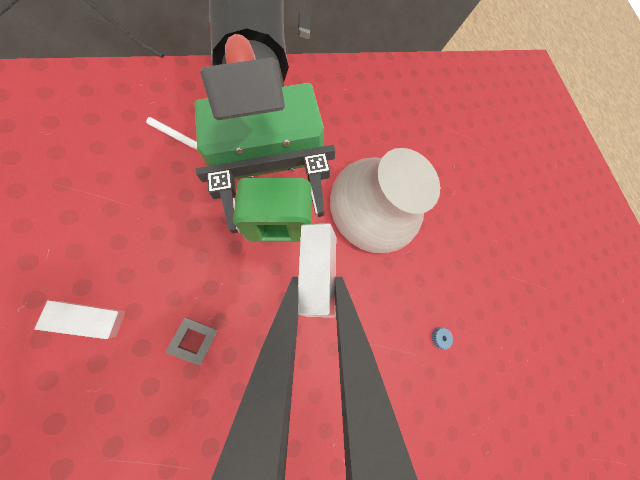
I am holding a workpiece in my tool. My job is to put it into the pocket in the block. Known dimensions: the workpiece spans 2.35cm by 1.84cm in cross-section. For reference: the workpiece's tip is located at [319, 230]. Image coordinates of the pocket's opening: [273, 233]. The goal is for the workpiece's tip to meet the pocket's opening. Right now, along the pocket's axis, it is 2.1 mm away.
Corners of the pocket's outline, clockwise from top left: [255, 225], [285, 225], [289, 239], [262, 239]
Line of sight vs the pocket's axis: 68°
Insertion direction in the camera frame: [0.00, -0.93, 0.36]
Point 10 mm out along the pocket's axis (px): [272, 246]
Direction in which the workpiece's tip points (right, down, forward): [0.03, -0.95, 0.33]
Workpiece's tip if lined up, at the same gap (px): [273, 236]
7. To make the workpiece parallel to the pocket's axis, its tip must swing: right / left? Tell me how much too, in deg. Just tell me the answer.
Left, 1°
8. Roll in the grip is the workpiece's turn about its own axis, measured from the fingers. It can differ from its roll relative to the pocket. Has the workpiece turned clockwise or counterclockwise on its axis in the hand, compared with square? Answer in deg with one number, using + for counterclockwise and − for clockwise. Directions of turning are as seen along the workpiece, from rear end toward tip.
+12
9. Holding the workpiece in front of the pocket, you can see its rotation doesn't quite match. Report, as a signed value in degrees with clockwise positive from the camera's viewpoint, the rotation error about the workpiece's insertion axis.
-12 degrees
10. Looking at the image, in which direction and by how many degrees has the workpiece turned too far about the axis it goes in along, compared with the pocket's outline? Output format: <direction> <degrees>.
counterclockwise 12
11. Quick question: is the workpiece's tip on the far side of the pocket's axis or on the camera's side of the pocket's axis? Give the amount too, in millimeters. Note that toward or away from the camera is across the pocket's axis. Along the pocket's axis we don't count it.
Camera's side, 13.3 mm
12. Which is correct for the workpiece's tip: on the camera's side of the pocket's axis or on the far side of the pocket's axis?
Camera's side
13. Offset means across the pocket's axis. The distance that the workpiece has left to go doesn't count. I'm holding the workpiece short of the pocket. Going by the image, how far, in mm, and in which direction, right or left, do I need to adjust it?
30.8 mm, left
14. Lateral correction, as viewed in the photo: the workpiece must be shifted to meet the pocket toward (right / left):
Left
